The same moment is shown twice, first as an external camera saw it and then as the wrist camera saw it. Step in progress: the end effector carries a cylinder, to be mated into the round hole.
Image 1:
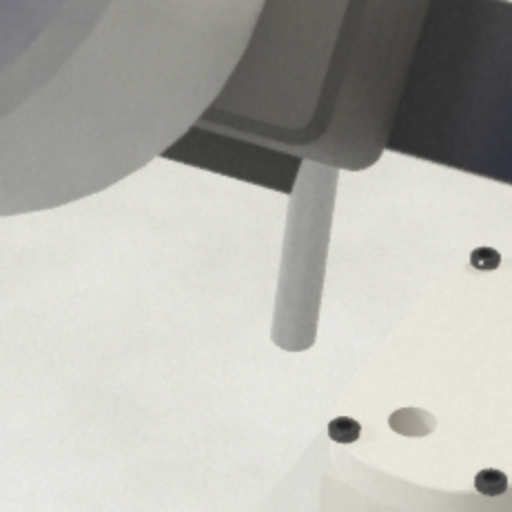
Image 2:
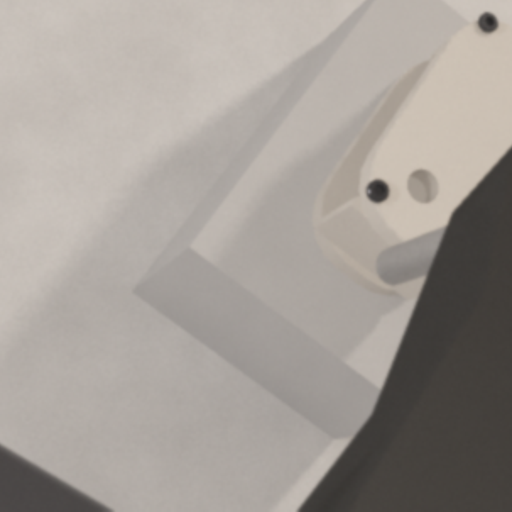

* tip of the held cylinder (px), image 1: (292, 341)
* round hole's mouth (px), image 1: (412, 422)
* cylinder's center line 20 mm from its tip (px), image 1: (306, 238)
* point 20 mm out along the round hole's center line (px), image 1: (421, 326)
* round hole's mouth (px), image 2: (422, 186)
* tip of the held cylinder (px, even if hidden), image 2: (390, 267)
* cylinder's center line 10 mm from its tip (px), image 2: (414, 258)
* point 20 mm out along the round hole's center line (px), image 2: (460, 164)
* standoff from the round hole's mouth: 3.9 cm
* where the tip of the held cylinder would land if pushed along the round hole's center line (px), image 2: (318, 301)
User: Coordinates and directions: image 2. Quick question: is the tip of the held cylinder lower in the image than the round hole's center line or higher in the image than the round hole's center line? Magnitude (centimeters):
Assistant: lower, 1.2 cm
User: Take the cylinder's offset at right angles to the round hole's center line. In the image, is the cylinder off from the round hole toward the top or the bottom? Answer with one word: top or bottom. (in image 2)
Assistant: bottom
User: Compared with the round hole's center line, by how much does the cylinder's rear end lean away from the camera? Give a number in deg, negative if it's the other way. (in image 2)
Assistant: 1
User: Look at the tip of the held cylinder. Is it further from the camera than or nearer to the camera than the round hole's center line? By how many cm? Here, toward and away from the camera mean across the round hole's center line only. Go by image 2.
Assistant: nearer, 3.6 cm
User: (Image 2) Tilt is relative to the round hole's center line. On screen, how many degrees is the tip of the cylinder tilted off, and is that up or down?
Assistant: 3°, up
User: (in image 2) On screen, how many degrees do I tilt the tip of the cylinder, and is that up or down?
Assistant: 3°, down
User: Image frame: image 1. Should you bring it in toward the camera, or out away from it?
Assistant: Out away from it
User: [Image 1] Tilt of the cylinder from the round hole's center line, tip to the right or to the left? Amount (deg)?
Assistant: left, 3°
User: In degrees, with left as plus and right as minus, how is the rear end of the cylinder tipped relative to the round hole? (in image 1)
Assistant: -3°
